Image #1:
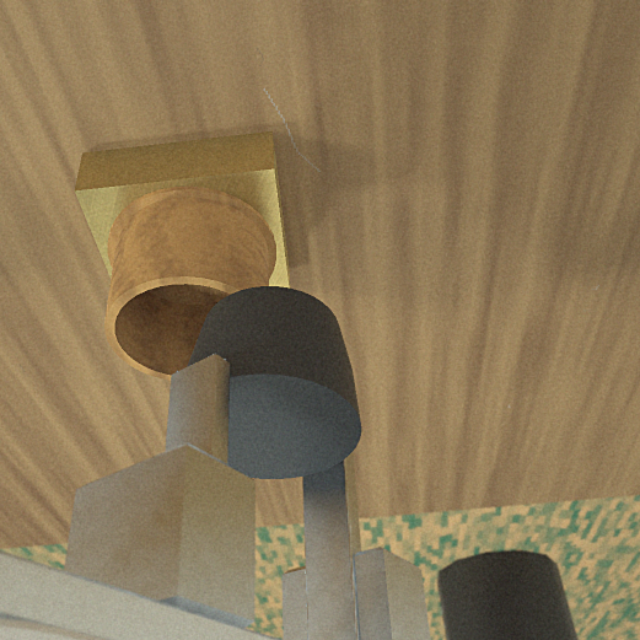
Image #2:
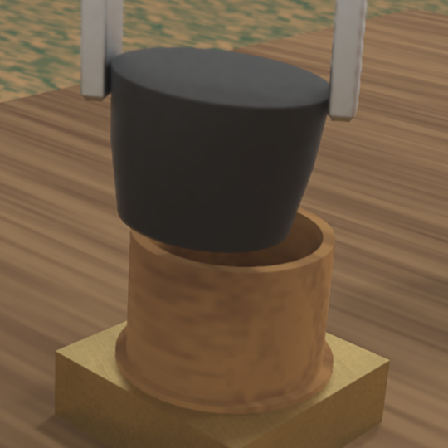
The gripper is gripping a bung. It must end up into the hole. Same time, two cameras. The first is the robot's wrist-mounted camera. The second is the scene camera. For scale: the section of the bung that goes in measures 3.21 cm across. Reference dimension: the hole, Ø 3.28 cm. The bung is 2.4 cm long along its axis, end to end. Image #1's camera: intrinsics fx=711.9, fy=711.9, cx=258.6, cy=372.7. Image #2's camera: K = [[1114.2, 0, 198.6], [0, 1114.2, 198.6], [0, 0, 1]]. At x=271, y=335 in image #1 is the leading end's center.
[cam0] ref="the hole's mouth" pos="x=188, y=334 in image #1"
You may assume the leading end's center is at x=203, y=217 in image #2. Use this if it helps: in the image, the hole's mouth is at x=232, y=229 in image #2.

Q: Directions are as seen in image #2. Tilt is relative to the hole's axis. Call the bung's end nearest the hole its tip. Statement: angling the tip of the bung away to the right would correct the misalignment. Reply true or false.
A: true

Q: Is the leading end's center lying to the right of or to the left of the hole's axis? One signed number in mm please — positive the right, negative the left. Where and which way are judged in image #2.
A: -5.0

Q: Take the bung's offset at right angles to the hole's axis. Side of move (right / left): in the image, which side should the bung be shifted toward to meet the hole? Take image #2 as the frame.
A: Right

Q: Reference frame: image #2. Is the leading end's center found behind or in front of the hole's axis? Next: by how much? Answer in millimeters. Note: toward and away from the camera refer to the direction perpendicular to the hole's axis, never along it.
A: 21.3 mm in front

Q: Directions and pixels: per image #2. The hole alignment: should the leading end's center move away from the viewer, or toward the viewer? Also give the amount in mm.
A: 21.3 mm away
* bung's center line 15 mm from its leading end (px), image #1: x=269, y=394
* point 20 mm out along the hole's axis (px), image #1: x=184, y=408
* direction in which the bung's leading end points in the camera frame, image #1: [0.04, -0.78, 0.62]
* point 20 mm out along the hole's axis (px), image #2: x=240, y=123
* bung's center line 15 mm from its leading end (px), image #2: x=215, y=128
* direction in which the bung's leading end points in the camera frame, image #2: [-0.12, 0.93, 0.35]
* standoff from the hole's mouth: 10.5 mm
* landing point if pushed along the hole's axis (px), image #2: x=200, y=277
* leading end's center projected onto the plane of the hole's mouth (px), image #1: x=270, y=296
